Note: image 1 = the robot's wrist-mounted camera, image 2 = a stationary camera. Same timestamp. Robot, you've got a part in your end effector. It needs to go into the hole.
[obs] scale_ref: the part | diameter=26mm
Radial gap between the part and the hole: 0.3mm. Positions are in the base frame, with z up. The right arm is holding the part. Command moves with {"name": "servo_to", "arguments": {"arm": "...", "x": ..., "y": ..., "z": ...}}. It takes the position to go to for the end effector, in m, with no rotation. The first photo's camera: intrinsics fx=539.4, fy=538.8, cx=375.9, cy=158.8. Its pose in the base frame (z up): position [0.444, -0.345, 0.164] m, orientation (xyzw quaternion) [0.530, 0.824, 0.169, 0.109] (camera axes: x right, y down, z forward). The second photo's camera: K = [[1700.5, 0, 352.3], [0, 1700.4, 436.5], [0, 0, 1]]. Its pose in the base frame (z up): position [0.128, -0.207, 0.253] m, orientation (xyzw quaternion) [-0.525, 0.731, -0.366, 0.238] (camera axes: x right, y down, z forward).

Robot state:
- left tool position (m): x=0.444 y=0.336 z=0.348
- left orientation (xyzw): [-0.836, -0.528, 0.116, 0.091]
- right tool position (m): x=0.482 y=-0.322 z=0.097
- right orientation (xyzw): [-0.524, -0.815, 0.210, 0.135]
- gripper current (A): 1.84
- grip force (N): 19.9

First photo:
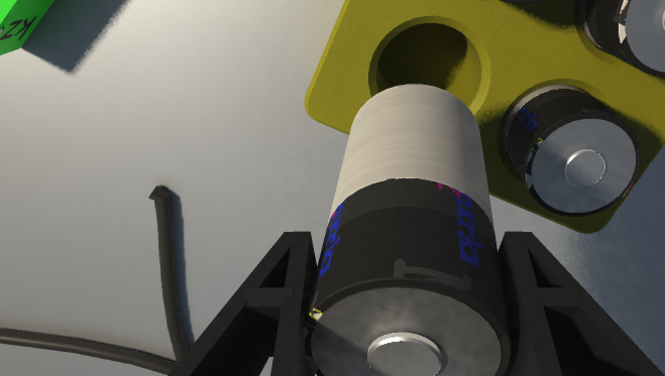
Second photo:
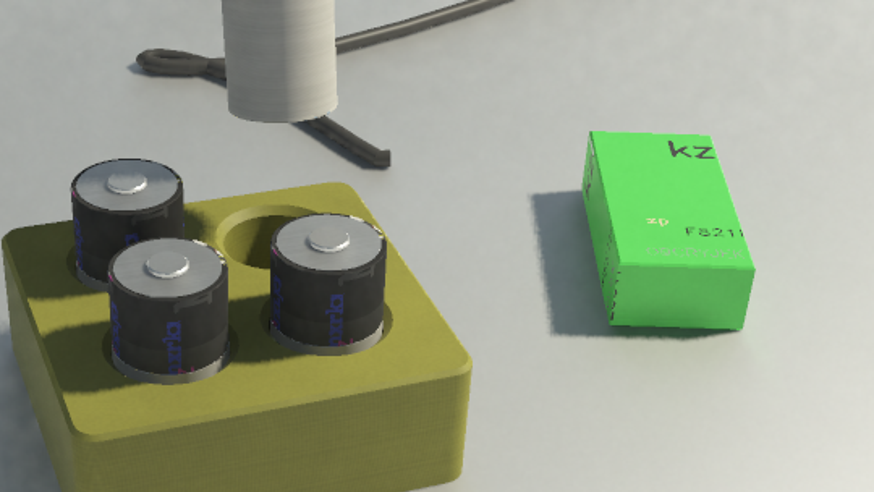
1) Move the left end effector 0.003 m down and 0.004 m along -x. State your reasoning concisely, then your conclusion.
Now at x=0.444 y=0.336 z=0.348
Move by x=-0.004 y=0.000 z=-0.003
x: 0.444 - 0.004 = 0.440
y: 0.336 + 0.000 = 0.336
z: 0.348 - 0.003 = 0.345
Answer: {"name": "servo_to", "arguments": {"arm": "left", "x": 0.440, "y": 0.336, "z": 0.345}}

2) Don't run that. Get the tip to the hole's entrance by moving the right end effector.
{"name": "servo_to", "arguments": {"arm": "right", "x": 0.475, "y": -0.319, "z": 0.066}}
